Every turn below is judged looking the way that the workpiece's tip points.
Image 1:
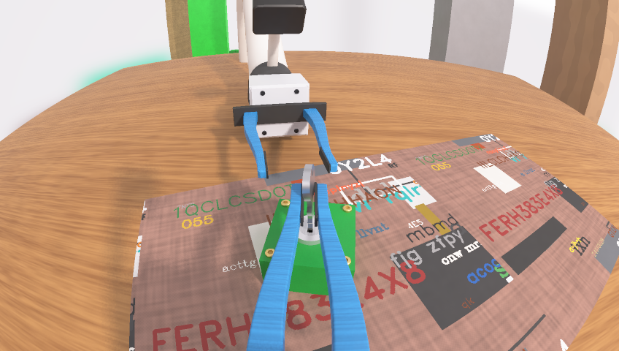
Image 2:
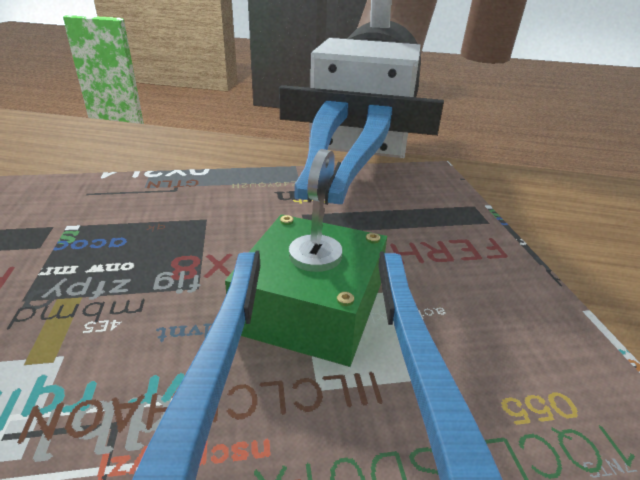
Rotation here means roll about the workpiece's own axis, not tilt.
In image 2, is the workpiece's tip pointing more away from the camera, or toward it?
Away
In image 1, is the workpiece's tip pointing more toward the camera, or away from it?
Away
